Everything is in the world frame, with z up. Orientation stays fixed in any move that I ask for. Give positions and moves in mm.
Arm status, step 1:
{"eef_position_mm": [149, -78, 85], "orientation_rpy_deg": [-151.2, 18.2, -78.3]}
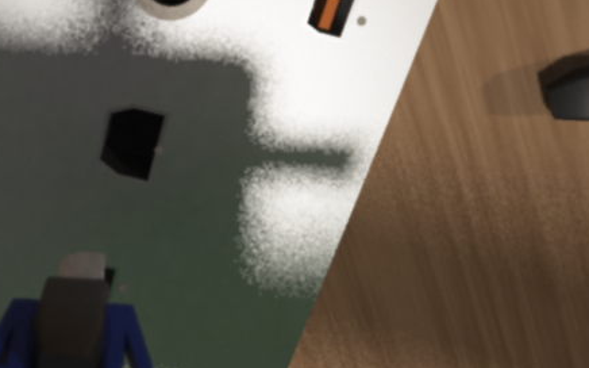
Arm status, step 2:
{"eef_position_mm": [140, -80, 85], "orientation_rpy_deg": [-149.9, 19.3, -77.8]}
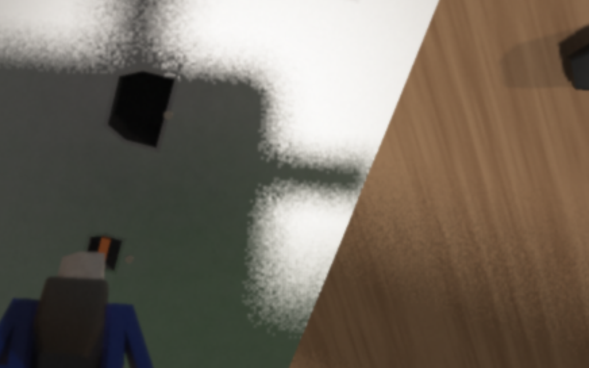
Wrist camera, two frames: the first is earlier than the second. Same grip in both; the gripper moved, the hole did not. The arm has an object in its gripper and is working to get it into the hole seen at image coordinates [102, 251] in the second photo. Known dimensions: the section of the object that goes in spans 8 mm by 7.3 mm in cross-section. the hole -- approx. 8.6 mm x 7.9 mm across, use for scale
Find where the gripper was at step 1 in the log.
[149, -78, 85]
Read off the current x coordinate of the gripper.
140 mm
